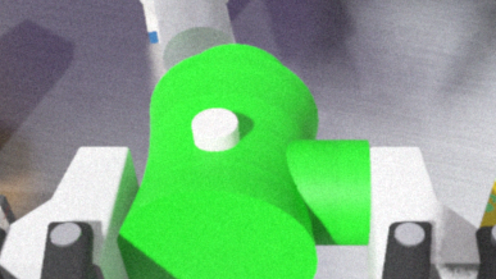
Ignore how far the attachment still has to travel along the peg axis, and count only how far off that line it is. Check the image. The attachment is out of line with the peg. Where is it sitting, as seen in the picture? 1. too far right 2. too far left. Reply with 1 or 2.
1
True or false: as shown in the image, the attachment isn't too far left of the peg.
True
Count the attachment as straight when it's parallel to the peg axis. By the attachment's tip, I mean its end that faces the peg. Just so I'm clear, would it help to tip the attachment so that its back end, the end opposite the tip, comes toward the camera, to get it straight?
No
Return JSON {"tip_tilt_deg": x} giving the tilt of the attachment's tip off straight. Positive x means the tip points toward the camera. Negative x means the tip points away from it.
{"tip_tilt_deg": -6}
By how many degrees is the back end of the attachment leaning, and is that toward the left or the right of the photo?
13°, toward the left.
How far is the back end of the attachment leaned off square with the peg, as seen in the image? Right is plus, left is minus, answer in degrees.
-13°
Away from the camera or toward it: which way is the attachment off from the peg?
away
